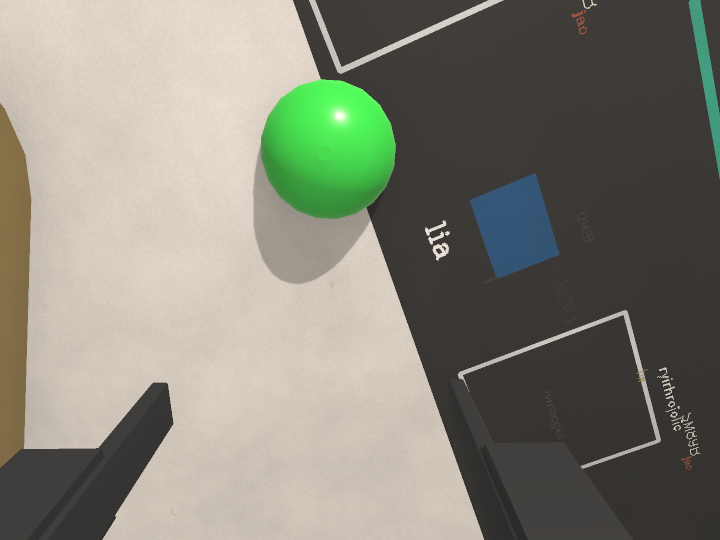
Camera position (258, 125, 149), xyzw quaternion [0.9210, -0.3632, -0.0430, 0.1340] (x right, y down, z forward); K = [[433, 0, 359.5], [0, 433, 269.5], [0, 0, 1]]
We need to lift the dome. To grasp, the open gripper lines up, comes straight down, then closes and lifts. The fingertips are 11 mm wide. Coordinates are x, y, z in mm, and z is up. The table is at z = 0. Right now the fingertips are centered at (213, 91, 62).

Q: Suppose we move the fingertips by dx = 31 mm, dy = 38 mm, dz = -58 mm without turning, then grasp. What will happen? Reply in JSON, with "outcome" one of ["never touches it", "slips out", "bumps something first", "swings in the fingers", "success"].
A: {"outcome": "success"}

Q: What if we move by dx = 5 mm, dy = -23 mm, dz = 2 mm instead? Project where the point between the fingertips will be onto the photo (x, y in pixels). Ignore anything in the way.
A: (394, 453)

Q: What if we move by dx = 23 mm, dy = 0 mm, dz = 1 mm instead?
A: (384, 340)

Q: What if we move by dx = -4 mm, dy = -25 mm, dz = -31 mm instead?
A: (368, 402)

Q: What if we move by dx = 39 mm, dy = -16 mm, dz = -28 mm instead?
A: (457, 296)

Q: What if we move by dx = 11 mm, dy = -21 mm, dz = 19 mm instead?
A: (419, 493)

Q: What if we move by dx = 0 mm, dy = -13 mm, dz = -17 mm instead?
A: (350, 396)

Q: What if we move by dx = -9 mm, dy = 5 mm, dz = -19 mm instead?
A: (278, 371)
